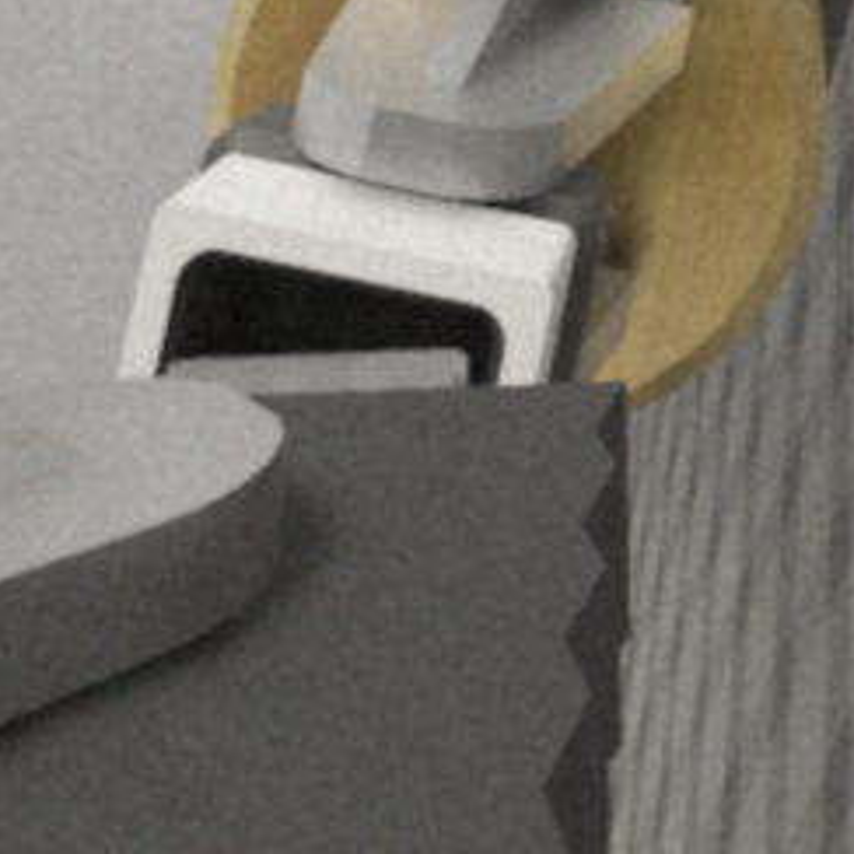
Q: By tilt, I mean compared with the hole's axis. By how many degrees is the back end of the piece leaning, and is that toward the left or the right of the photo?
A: 3°, toward the right.

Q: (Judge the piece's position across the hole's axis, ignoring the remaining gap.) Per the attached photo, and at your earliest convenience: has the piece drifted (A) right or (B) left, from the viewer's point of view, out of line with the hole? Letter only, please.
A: A

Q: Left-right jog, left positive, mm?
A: 1.8 mm

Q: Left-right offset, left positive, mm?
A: -1.8 mm

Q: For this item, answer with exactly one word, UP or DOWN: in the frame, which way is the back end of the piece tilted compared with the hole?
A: DOWN

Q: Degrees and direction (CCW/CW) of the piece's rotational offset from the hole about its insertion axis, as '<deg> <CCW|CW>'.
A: 13 CCW
